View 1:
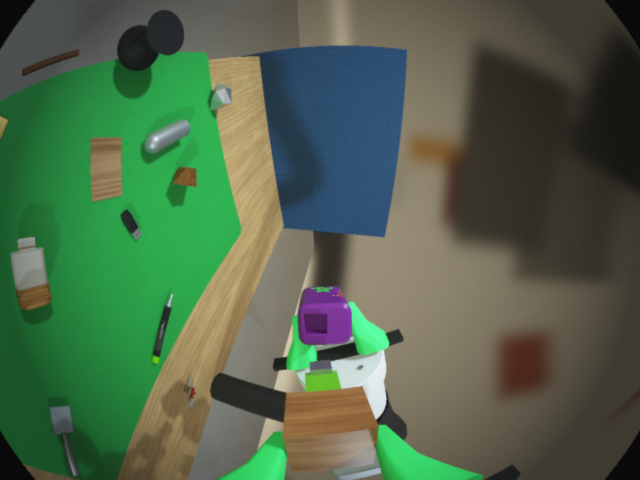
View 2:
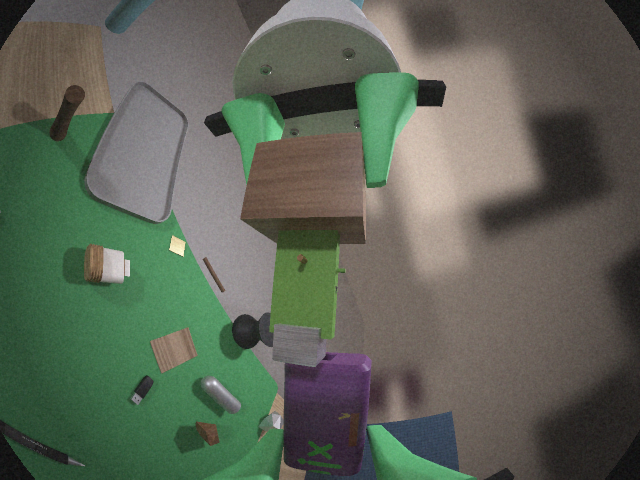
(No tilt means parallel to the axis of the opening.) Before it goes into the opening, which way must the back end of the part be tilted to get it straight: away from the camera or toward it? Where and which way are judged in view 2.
The back end must be tilted 2° away from the camera.
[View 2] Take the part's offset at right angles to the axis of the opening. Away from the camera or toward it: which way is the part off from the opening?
toward
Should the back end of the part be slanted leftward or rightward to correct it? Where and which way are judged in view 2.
It should be slanted leftward.
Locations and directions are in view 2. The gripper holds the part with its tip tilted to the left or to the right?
The tip is tilted to the left.
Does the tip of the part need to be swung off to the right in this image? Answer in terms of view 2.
Yes.
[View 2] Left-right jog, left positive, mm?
-5.9 mm
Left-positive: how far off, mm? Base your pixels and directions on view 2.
5.9 mm
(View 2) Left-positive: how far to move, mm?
-5.9 mm
